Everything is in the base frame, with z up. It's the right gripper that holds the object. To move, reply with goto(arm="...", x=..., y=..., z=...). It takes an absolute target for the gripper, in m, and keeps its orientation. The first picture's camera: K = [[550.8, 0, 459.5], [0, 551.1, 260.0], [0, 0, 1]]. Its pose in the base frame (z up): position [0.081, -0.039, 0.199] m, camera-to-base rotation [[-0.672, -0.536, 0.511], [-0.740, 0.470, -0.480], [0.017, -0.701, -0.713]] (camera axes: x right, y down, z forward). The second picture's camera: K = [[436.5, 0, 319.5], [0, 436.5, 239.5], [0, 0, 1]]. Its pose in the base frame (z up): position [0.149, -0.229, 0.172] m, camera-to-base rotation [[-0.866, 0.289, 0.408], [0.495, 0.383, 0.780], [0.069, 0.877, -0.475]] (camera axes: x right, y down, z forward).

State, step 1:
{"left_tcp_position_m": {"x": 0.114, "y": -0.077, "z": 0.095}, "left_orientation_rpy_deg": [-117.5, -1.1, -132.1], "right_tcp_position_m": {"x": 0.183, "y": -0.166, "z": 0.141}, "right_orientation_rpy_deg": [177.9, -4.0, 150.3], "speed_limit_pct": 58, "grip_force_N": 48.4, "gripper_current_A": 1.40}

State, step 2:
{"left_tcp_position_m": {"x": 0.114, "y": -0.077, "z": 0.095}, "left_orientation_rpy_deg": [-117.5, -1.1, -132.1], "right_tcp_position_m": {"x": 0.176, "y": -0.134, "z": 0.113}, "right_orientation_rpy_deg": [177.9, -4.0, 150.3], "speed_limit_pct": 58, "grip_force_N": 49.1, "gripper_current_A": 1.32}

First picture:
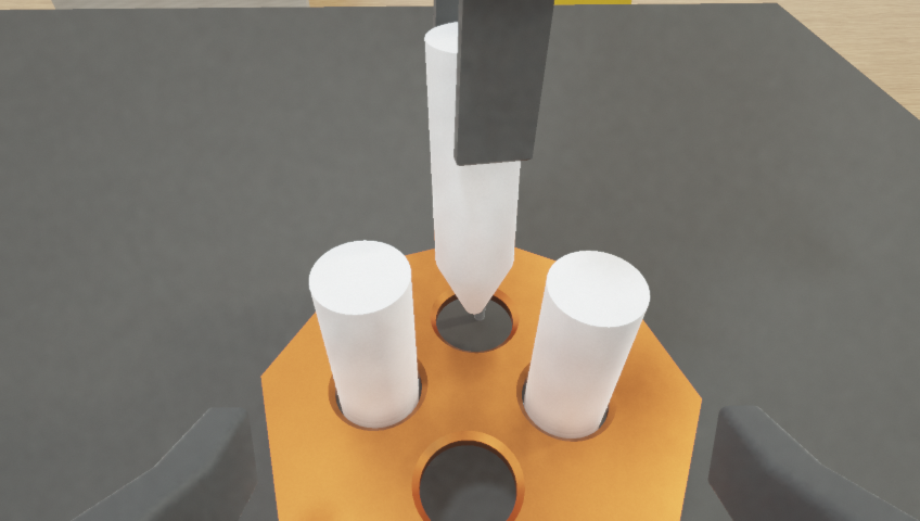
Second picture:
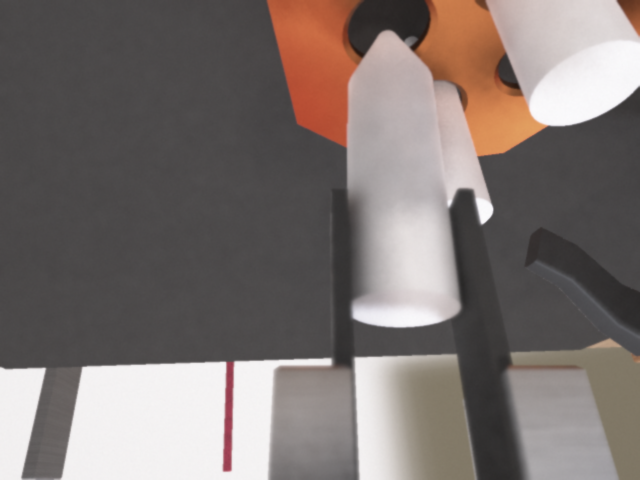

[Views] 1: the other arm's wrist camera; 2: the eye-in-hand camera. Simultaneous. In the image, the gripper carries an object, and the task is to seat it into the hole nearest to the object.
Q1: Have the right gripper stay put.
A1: goto(arm="right", x=0.176, y=-0.134, z=0.113)
